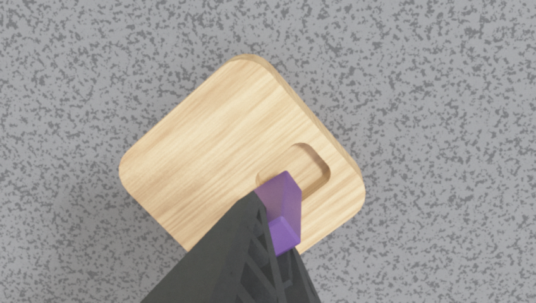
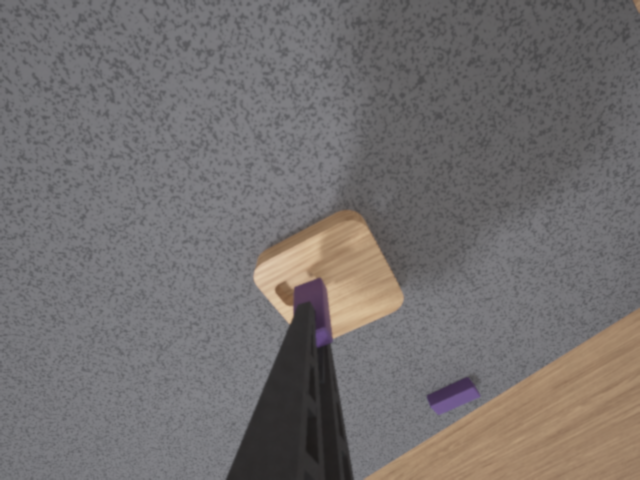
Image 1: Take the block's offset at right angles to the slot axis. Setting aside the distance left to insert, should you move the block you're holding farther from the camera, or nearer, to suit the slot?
Nearer
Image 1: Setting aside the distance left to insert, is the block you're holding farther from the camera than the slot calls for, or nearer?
Farther
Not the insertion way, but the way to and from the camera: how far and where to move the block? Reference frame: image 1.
5 mm closer to the camera
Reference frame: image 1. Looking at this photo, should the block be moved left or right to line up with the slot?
It should be moved right.
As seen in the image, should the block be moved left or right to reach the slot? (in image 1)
Right
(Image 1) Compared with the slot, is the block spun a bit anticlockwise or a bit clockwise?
clockwise
